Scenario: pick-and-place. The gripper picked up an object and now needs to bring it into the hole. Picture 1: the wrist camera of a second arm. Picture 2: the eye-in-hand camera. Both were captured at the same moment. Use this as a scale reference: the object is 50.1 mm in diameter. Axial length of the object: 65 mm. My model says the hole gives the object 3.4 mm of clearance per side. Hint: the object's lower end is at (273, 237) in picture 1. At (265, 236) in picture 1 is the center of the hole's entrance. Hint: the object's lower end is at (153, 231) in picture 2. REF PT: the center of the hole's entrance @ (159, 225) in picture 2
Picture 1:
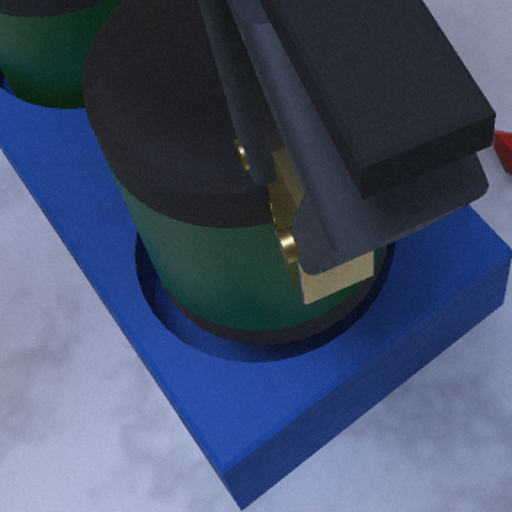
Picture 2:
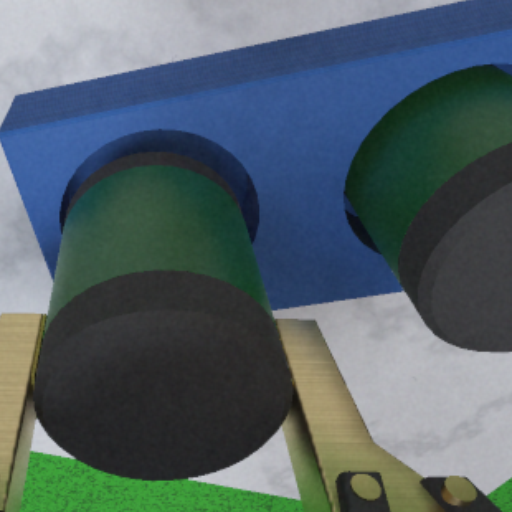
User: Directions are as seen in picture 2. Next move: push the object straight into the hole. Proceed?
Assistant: Yes. It's lined up and straight, so push it straight in.
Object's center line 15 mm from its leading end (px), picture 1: (265, 203)
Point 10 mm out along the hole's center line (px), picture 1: (260, 214)
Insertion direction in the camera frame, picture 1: [0.01, 0.60, 0.80]
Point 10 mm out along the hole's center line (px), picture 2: (160, 245)
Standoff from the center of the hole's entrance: 1.3 mm
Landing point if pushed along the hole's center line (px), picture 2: (153, 228)
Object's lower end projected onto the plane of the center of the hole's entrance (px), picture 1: (273, 240)
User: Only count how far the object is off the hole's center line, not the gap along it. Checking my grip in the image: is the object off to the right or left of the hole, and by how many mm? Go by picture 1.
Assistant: Right, 1.4 mm
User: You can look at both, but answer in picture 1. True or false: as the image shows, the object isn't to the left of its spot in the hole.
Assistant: True
